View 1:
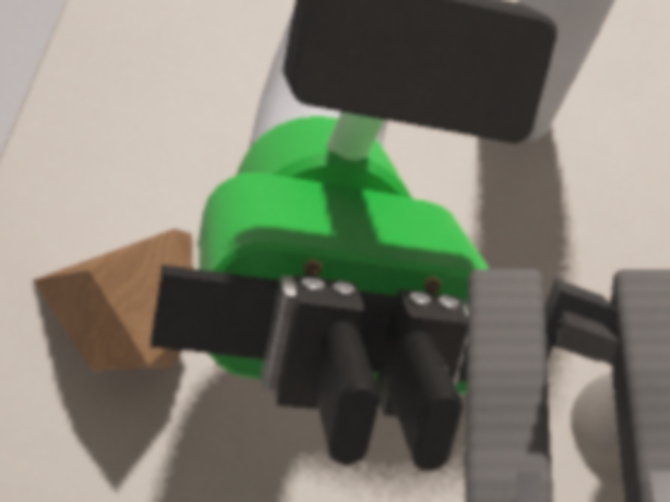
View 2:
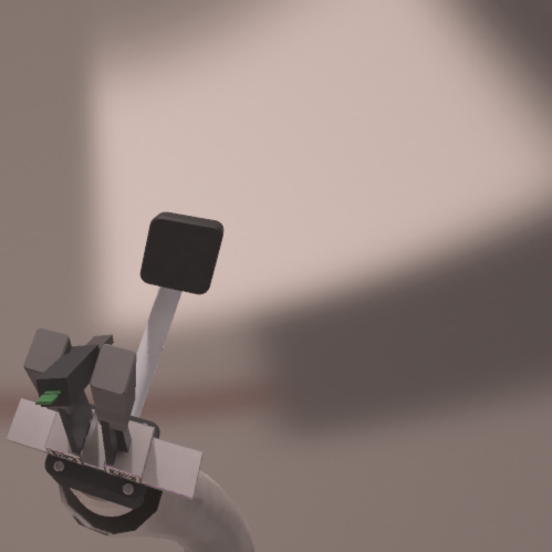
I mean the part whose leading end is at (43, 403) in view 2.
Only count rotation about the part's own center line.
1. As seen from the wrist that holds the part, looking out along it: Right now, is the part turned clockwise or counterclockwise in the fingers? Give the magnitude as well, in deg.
Clockwise, 19.7°
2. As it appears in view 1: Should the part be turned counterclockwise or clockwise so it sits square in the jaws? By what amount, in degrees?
Counterclockwise, 19.7°
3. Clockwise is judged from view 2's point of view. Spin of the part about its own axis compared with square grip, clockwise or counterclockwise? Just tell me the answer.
Counterclockwise
